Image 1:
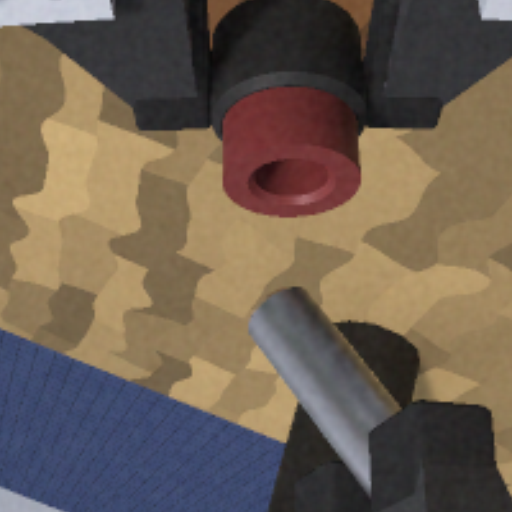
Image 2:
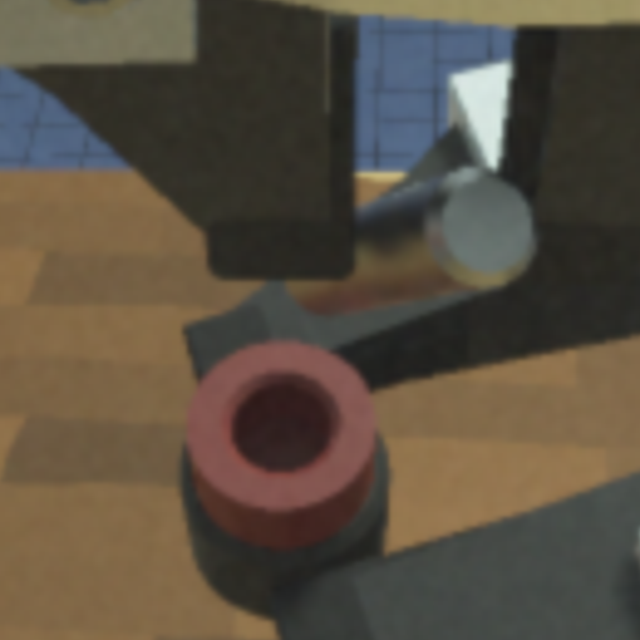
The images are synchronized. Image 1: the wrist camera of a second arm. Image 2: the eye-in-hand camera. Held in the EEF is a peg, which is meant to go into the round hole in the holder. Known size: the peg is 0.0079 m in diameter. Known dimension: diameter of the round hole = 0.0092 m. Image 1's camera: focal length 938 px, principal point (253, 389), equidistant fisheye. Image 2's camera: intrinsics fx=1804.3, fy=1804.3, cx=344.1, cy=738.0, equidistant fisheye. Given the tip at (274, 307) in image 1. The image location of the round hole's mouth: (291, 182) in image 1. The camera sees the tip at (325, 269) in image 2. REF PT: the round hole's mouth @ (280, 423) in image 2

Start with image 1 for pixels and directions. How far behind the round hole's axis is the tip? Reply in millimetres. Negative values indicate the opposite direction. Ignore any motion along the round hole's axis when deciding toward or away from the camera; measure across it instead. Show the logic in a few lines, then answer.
Image 1: tip at (274, 307), round hole at (291, 182)
Image 2: tip at (325, 269), round hole at (280, 423)
Let g be the gap along the axis, d the offset away from image 1's camera, and s the offset to the right in image 1
s ≈ -2.4 mm
In image 1 it looks 13.5 mm out along the axis: 0.85 g + 0.53 d + 0.01 s = 13.5
In image 2 it looks 4.5 mm across the axis (right is positive): -0.97 d + 0.26 s = 4.5
Solving: g = 19.2 mm, d = -5.3 mm
=> -5.3
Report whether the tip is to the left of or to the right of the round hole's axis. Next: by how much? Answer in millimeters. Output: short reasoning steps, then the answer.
Tip at (274, 307), round hole at (291, 182)
Gap along the axis ≈ 19.2 mm
Pushed straight in, it lands at (270, 160)
Its miss has a component of 20.3 px to the left
Scale that way ≈ 8.3 px/mm
Offset = 20.3 / 8.3 = 2.4 mm
=> 2.4 mm left
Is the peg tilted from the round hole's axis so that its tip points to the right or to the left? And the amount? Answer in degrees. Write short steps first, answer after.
Tip at (274, 307)
10 mm back along its center line: (325, 373)
If it were straight, that would be at (276, 394)
The difference has a component of 49.6 px to the right
At about 9.53 px/mm, that's 49.6 / 9.53 = 5.2 mm
Its back end leans asin(5.2 / 10) = 31° that way, so its tip points to the left
=> 31° left
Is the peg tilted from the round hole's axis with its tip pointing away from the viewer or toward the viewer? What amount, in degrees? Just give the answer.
10° away
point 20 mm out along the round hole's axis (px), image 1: (297, 332)
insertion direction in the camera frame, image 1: [-0.01, -0.94, 0.33]
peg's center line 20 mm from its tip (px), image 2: (410, 245)
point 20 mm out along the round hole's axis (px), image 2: (273, 306)
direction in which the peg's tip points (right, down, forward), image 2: [-0.31, -0.16, 0.94]
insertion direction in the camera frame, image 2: [0.00, 0.31, 0.95]
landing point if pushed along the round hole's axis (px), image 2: (327, 384)
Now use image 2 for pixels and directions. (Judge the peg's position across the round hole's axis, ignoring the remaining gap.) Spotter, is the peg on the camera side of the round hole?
No
